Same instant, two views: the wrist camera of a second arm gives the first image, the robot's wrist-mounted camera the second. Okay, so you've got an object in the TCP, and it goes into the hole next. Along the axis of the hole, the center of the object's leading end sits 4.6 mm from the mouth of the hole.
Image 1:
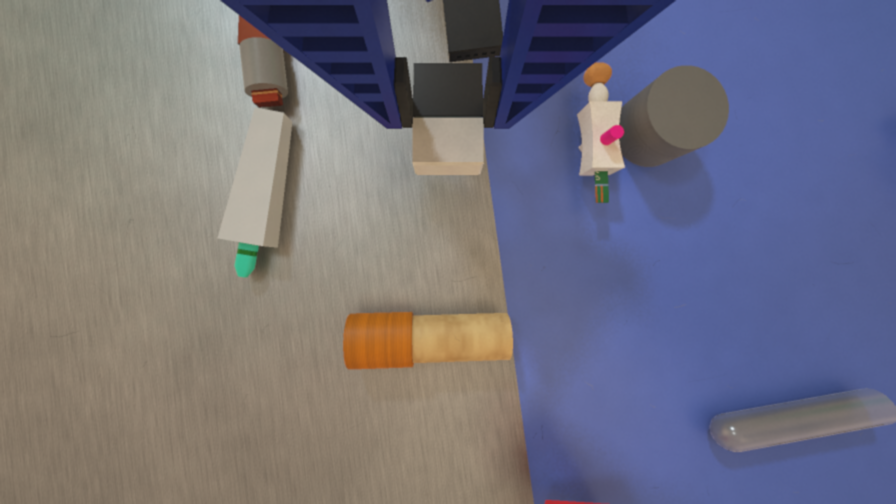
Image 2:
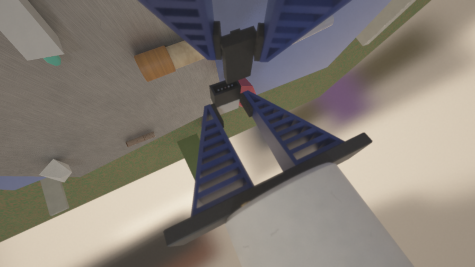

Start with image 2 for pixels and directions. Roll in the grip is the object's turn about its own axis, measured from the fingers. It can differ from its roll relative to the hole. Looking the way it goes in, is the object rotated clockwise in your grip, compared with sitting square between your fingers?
No

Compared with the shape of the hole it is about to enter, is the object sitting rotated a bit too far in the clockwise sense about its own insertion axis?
Yes

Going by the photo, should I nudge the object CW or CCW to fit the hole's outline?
Nudge it 3° CCW.

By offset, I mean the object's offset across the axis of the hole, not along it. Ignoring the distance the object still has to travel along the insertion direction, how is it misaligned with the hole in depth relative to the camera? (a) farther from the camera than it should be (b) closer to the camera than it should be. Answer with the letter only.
a

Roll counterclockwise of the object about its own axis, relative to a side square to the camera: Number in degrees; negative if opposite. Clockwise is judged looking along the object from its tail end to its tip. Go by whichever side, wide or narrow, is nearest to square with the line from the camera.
24

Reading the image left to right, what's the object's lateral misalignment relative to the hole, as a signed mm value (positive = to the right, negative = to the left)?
+6.0 mm

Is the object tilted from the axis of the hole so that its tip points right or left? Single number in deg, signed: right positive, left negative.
2

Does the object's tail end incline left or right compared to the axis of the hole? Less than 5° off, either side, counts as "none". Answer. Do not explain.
none

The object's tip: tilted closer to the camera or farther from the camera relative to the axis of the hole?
Farther

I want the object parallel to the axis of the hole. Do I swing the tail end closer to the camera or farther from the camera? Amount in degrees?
Farther, 9°
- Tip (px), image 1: (476, 54)
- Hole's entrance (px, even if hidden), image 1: (447, 72)
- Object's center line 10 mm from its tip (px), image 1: (471, 13)
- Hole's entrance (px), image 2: (225, 86)
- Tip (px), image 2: (237, 76)
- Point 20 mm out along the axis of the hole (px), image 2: (225, 58)
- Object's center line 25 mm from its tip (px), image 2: (238, 43)
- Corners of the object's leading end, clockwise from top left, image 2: (224, 77), (247, 69), (250, 76), (227, 84)
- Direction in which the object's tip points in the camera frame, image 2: [-0.02, 0.23, 0.97]
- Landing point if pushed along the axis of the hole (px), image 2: (236, 82)
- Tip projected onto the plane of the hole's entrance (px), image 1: (476, 72)

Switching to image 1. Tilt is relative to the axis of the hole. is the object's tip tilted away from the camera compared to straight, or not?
yes

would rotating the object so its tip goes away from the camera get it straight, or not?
no
